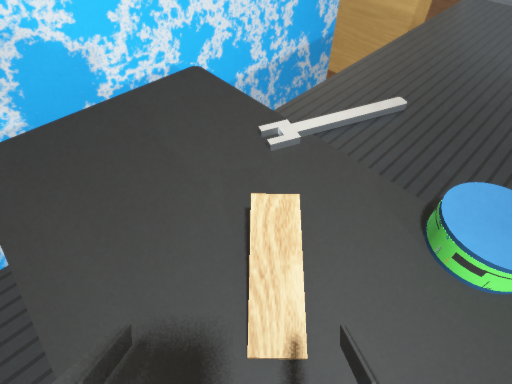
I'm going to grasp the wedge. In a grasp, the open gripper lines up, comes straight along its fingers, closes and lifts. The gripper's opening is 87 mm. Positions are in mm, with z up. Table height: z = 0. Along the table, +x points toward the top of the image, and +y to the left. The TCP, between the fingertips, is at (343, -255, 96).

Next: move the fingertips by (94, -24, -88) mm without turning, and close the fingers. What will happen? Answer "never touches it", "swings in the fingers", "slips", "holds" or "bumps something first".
holds

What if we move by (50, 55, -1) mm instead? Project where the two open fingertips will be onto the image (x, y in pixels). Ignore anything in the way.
(53, 235) and (217, 235)
